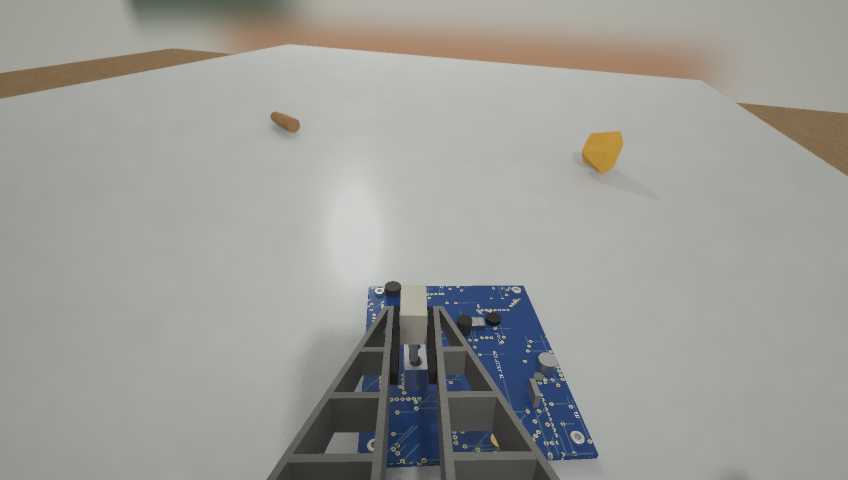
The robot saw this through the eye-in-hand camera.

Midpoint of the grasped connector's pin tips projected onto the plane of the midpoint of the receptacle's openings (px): [413, 359]
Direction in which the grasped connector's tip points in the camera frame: [-0.01, 0.88, 0.48]
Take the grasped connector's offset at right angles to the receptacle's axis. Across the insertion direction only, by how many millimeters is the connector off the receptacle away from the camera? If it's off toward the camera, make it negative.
-3.4 mm
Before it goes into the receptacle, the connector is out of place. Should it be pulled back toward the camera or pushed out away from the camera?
Pushed out
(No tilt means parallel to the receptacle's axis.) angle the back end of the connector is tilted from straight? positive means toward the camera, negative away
-2°
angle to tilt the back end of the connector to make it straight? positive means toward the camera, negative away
+2°
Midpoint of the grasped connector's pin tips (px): [413, 350]
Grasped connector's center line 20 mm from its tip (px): [413, 306]
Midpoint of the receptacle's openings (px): [415, 353]
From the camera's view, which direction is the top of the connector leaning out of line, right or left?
Left
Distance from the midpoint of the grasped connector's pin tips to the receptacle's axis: 3.5 mm
